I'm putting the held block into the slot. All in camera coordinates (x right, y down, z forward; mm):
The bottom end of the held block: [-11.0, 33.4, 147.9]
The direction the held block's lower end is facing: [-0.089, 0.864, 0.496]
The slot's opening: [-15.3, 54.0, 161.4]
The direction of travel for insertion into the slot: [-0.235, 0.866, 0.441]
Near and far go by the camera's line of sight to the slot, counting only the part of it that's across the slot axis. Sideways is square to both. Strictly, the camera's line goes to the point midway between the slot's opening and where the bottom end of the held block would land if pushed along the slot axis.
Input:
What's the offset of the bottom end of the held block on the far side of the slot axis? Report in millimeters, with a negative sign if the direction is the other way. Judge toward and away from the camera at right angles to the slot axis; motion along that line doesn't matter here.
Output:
-2.9

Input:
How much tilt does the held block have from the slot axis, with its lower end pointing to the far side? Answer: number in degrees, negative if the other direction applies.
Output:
4

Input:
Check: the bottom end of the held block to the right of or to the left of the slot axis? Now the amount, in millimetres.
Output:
1.3 mm left

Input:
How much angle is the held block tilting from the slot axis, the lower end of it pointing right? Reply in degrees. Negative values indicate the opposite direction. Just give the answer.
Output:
8
